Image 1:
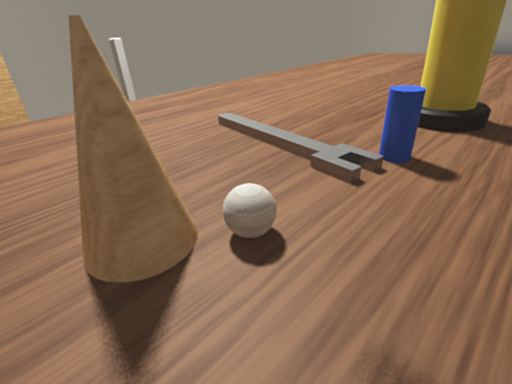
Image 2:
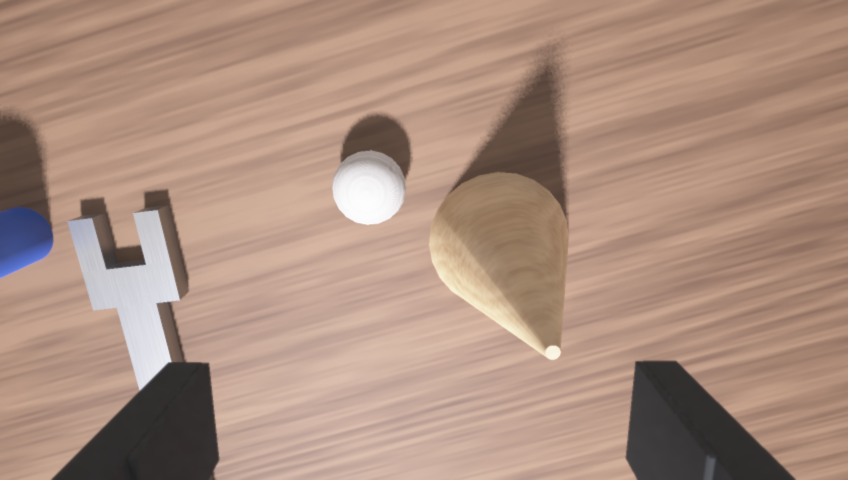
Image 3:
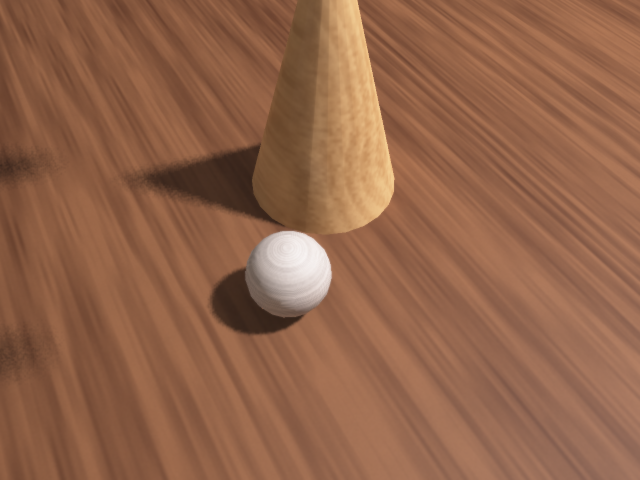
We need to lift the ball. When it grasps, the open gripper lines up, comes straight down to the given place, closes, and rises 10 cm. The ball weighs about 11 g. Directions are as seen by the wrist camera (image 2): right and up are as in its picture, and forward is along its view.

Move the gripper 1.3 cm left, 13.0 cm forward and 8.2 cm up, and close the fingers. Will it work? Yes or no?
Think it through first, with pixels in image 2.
Open fingertips: [294, 126] and [490, 125]
Their height above the table: 2.2 cm
Way in: clear.
Between the pads: nothing. They close 0.1 cm to the side of it.
Answer: No

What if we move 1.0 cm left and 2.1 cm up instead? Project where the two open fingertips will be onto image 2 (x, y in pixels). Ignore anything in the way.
[166, 306] and [581, 305]

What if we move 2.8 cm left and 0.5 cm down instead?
[76, 437] and [491, 436]

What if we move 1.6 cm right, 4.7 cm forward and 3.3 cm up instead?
[331, 244] and [627, 243]

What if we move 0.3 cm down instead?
[215, 425] and [629, 424]

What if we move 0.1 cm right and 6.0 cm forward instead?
[288, 353] and [563, 352]

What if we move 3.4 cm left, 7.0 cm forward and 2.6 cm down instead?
[187, 430] and [447, 429]

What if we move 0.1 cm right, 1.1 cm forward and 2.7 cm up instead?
[236, 274] and [613, 273]
